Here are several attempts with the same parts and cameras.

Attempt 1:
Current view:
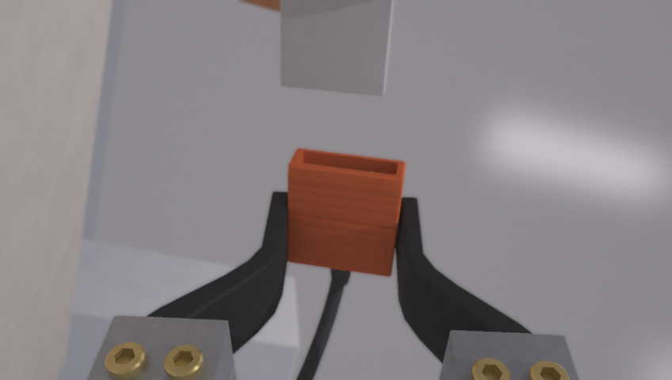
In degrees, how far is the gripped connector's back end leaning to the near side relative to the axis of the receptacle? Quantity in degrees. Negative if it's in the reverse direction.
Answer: 0

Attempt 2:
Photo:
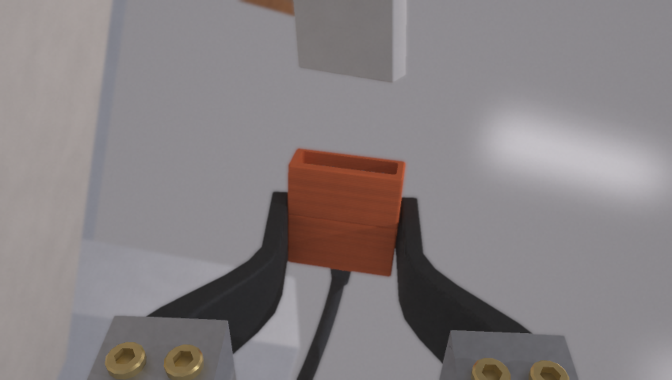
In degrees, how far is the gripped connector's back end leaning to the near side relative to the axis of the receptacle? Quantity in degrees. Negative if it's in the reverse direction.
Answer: -3

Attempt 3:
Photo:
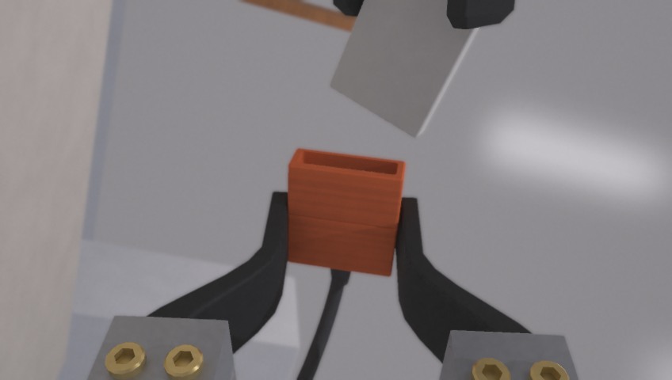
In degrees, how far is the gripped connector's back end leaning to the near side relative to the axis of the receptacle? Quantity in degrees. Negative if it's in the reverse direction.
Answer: 2

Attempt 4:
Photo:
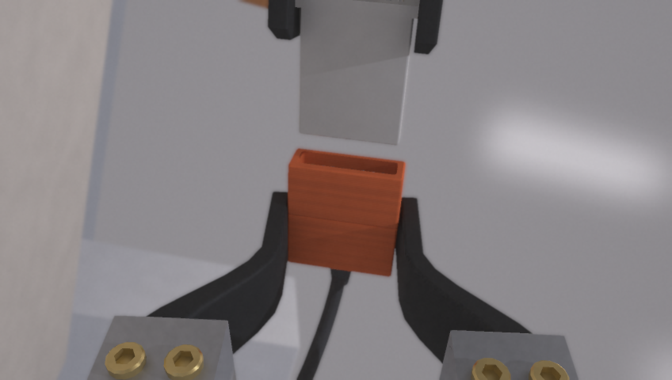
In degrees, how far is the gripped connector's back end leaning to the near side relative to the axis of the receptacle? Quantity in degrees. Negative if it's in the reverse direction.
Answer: 0

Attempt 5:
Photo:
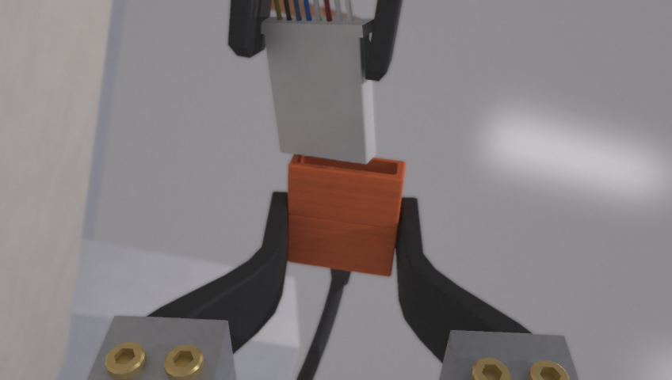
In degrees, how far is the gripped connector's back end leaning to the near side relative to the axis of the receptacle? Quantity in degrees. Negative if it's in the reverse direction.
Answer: -3
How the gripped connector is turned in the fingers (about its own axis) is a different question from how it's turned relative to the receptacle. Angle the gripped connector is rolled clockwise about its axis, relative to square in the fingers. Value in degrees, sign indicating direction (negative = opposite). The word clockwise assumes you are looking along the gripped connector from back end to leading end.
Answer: 17

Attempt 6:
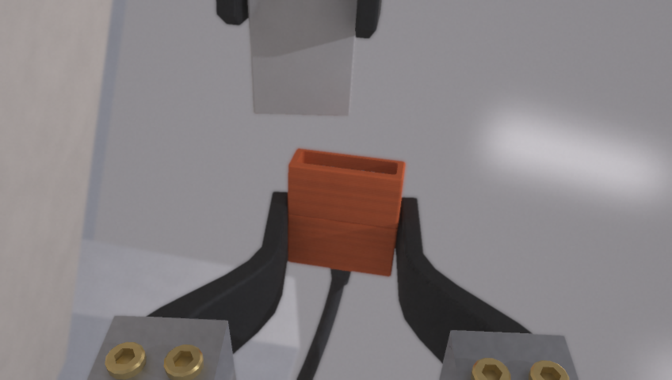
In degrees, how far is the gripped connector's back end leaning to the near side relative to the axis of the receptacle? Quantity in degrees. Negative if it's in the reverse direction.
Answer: 7

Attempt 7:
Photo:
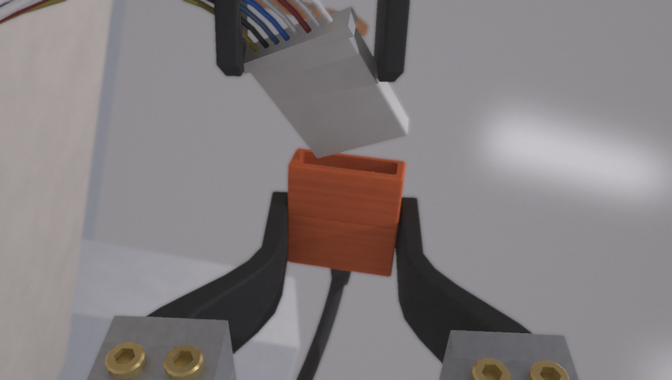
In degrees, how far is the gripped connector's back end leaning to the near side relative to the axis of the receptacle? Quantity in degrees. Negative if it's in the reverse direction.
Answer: 20
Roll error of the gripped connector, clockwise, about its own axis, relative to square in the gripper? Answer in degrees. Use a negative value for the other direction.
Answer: 9

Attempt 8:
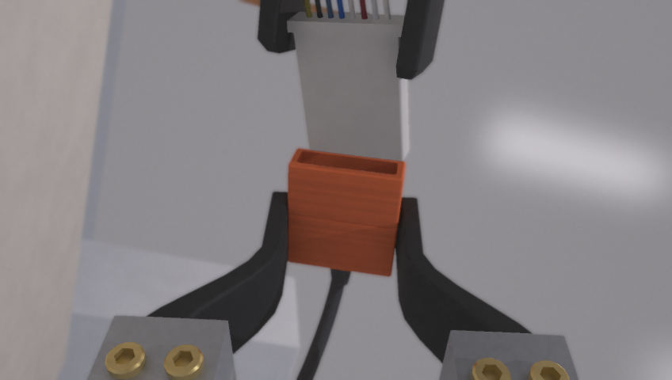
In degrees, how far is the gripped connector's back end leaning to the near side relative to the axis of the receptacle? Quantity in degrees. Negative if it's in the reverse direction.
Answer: 3
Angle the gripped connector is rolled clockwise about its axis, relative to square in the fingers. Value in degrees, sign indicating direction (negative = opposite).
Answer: 1
